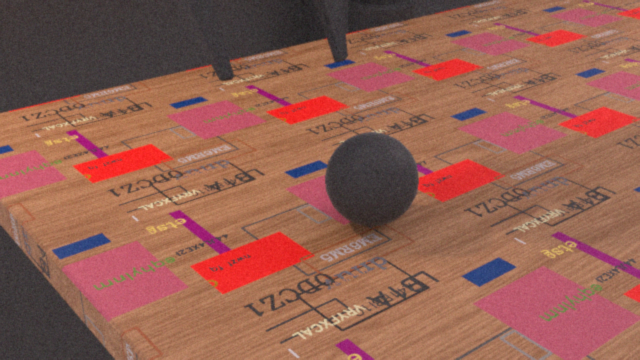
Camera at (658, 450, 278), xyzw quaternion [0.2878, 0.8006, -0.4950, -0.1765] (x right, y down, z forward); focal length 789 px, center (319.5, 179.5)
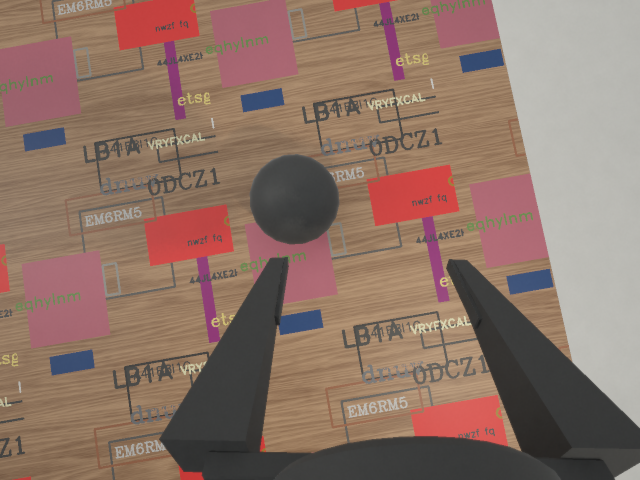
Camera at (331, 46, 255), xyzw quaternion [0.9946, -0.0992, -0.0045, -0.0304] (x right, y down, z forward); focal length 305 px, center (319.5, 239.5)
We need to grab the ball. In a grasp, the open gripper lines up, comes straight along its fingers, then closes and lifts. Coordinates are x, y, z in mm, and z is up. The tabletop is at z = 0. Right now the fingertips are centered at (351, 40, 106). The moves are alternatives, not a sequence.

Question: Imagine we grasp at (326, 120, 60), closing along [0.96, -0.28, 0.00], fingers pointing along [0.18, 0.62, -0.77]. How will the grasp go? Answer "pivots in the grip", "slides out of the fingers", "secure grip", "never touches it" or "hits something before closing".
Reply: never touches it

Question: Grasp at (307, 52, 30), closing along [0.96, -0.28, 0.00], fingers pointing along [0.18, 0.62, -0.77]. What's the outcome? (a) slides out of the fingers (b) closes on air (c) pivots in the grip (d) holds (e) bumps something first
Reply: b

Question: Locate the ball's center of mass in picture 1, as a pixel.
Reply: (371, 179)

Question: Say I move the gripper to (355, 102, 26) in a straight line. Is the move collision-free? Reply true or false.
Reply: false

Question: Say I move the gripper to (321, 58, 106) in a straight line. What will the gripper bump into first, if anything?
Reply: Nothing

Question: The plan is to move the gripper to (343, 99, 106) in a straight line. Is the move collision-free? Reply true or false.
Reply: true
